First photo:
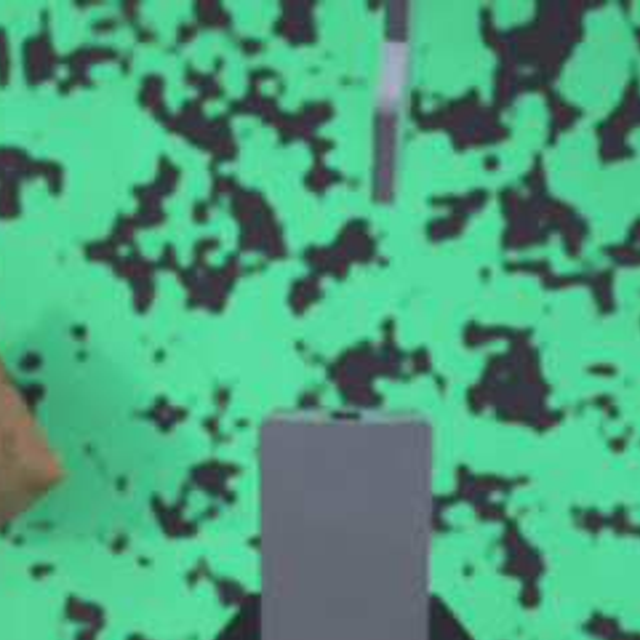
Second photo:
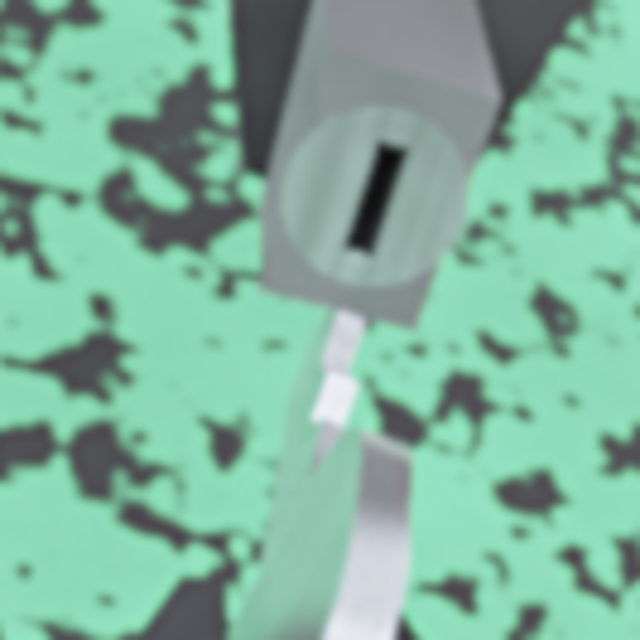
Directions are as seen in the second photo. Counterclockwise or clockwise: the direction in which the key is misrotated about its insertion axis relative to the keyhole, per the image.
clockwise
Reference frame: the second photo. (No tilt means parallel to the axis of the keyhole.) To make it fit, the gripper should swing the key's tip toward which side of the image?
Left
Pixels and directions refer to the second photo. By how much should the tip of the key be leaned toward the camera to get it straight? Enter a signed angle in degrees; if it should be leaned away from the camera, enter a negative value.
2°
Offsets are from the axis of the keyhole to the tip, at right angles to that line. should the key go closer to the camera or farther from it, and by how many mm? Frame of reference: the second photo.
closer to the camera, 1.7 mm
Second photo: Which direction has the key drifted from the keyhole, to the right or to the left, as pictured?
It has drifted to the left.
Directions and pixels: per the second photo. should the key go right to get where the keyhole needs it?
yes
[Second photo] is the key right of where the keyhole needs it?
no
